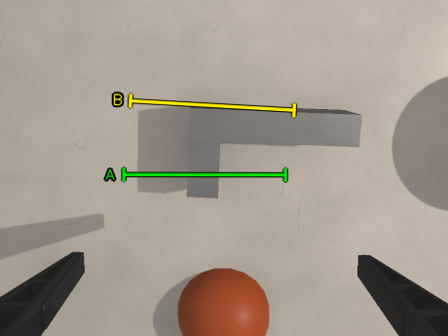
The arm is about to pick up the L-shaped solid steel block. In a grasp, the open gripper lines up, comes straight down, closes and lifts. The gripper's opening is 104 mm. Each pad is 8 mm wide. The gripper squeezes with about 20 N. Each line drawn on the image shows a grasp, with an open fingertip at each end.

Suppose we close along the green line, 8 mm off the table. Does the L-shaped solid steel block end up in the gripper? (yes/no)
yes
